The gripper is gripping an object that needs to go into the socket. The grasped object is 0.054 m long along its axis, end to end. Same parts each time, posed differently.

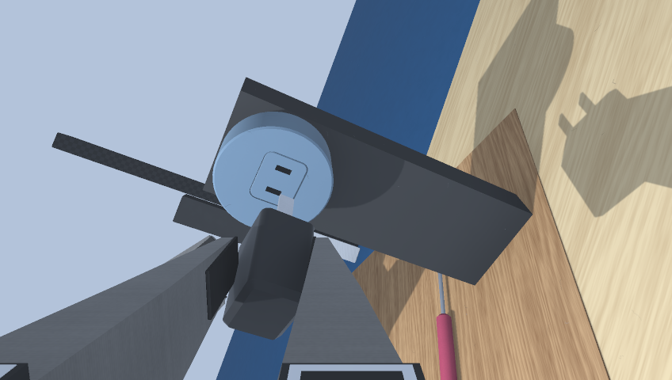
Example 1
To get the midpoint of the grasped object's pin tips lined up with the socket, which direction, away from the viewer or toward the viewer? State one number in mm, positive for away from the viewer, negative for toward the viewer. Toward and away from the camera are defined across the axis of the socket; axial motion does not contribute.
+1.8

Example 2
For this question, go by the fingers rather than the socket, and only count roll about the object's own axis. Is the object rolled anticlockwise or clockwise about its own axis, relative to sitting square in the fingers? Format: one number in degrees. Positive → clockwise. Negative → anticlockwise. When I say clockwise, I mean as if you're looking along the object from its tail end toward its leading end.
+29

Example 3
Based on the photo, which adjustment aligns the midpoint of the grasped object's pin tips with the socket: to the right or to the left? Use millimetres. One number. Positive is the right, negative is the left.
-2.0

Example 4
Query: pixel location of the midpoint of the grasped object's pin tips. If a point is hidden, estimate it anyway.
(280, 207)

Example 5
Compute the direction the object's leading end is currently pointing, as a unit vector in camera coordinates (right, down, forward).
[0.00, -0.64, 0.77]

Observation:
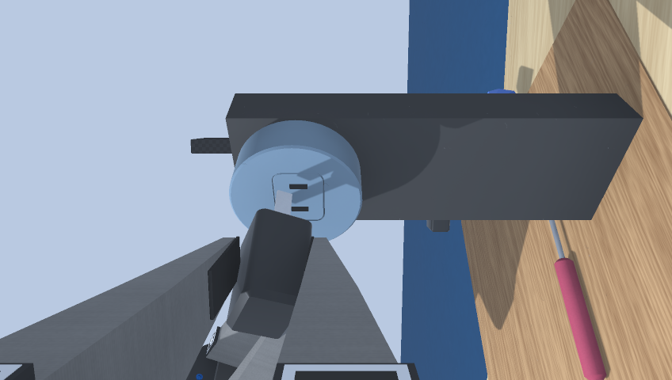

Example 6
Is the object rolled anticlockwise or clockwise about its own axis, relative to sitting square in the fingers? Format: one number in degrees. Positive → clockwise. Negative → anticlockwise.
+23

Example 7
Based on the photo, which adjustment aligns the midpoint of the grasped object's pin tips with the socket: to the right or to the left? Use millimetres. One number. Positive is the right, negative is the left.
+8.0

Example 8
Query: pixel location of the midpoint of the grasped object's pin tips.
(279, 202)

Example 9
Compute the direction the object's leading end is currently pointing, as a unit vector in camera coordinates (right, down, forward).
[0.00, -0.71, 0.71]

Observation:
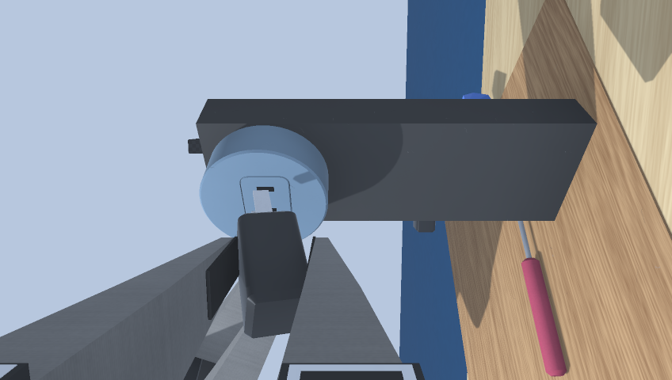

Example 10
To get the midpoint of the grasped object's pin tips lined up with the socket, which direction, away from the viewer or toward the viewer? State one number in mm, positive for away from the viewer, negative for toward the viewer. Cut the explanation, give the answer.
+7.5

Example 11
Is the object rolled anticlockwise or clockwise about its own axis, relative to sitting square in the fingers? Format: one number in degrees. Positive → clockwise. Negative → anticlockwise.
+11

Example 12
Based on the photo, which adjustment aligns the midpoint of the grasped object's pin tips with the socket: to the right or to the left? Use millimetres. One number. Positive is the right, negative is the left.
+3.0

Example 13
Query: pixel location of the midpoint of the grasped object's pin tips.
(259, 201)

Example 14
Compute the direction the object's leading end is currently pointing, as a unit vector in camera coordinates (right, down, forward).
[-0.24, -0.72, 0.66]

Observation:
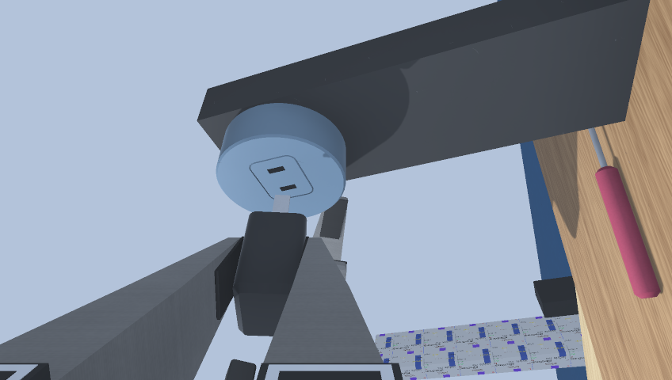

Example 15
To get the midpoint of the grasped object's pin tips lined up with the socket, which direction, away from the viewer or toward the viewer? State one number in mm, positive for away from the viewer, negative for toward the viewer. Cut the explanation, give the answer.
-1.8

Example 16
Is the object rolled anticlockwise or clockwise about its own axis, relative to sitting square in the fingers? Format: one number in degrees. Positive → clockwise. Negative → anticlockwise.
+4

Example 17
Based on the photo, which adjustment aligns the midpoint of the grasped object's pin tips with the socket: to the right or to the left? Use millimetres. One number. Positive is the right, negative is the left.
-1.8

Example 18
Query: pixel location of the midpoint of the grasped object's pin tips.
(283, 207)

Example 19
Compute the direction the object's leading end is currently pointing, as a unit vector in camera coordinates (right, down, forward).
[0.00, -0.64, 0.77]

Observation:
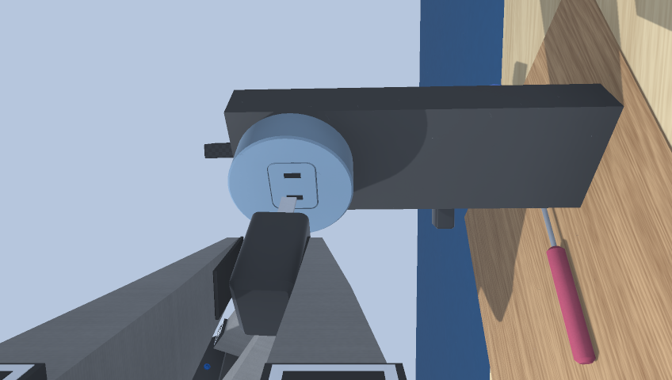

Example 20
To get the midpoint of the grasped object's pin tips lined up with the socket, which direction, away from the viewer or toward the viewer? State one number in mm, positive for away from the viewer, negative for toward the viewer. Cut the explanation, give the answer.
+0.1

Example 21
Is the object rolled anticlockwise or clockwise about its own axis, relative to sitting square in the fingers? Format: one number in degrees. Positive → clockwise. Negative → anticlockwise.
-2

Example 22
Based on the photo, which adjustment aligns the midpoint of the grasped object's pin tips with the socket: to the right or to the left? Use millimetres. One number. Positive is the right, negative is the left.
-0.3

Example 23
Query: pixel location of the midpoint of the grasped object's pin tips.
(290, 209)

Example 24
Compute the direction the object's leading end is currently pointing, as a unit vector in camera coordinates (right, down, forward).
[0.07, -0.60, 0.79]

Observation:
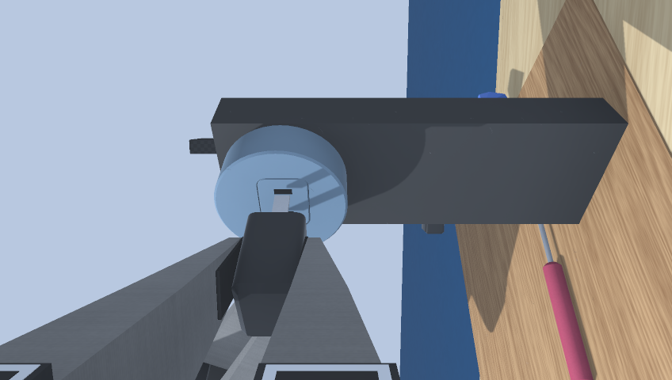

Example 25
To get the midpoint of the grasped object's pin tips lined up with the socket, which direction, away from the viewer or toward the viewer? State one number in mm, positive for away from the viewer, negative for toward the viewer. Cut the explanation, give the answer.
0.0

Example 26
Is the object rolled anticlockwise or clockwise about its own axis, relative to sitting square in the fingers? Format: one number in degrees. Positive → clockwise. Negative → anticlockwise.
0

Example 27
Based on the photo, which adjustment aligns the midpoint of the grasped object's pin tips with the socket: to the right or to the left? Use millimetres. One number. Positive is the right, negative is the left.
0.0

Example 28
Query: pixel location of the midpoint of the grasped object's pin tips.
(283, 207)

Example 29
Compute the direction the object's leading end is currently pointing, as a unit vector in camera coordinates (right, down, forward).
[0.00, -0.64, 0.77]

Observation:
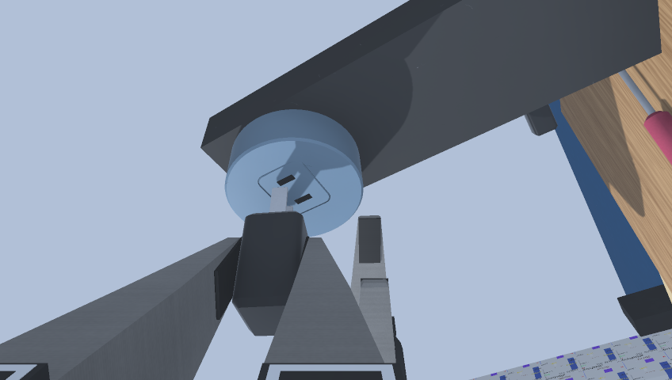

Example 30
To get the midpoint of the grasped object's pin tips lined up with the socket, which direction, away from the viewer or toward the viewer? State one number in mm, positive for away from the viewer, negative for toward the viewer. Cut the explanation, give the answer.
-3.8

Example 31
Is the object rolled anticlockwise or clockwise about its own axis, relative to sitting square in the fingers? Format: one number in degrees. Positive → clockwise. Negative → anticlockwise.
-5

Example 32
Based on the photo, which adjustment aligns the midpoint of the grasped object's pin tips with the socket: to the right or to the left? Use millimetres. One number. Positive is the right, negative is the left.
+4.7

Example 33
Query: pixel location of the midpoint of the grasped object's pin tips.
(283, 197)

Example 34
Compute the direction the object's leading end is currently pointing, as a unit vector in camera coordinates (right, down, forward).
[-0.01, -0.77, 0.64]

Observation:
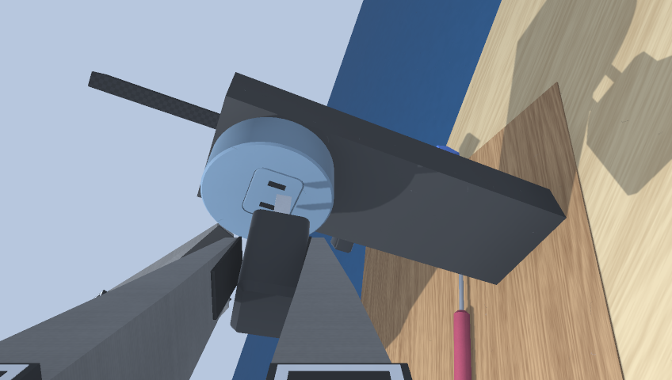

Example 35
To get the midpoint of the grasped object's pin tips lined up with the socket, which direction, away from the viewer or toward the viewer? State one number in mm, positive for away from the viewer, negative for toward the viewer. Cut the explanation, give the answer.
-0.8

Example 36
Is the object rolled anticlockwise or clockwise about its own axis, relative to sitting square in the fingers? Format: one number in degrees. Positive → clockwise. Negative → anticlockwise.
+15

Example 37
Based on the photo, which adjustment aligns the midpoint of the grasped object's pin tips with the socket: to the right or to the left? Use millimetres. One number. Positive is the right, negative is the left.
-4.5

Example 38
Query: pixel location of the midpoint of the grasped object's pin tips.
(281, 207)

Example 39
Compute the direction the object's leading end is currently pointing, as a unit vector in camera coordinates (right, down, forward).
[0.00, -0.64, 0.77]
